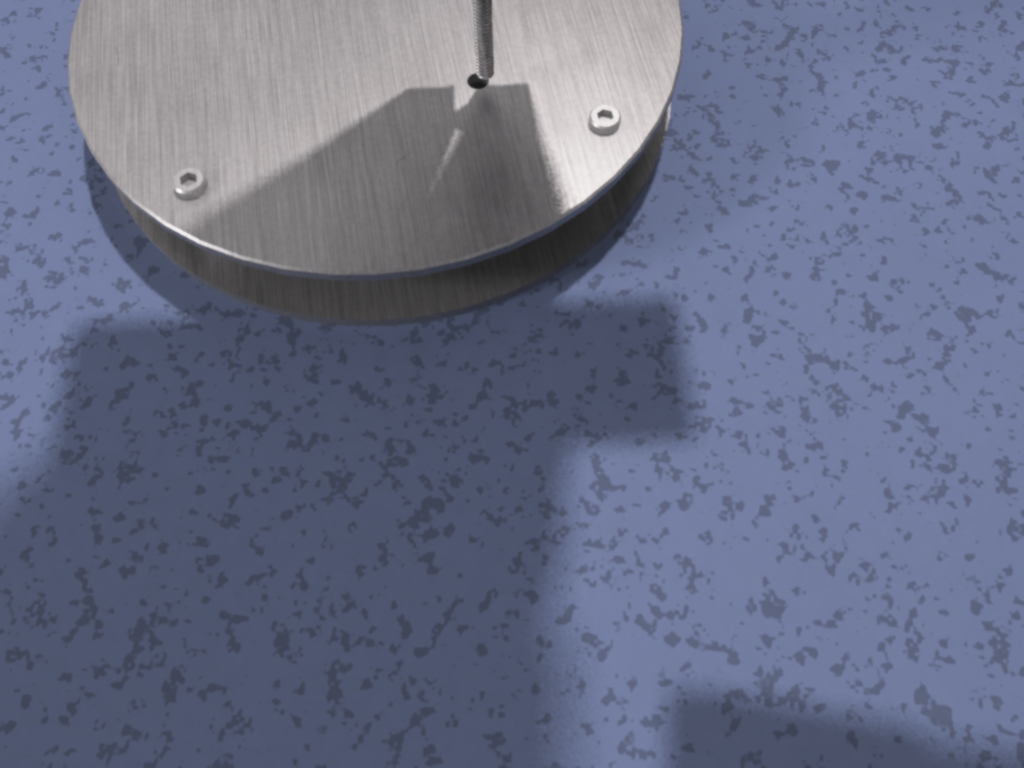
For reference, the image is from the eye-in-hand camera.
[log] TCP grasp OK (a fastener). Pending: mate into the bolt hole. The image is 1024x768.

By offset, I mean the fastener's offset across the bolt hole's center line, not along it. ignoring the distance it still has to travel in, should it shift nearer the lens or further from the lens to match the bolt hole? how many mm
further from the lens, 1.6 mm

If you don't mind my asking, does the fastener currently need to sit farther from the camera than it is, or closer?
farther

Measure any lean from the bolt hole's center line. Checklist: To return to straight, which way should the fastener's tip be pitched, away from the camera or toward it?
The tip should be pitched 3.9° away from the camera.

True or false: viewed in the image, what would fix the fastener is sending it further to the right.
False
